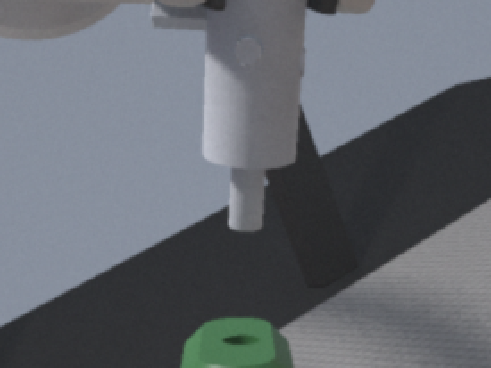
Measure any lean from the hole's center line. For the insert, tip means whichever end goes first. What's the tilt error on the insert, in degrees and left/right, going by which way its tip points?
4.0° left

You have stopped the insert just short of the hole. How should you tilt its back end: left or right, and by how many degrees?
Left, 4.0°

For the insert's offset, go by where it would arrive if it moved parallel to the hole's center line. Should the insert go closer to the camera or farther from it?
Closer

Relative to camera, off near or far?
Far

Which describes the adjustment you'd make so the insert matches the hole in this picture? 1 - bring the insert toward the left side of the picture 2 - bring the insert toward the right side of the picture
1

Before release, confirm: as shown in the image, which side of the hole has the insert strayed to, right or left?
Right

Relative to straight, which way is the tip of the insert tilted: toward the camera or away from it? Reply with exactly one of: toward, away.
away

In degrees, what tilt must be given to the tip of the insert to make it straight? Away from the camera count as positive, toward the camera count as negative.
-10.2°

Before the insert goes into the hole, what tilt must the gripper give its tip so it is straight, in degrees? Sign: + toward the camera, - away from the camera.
+10.2°
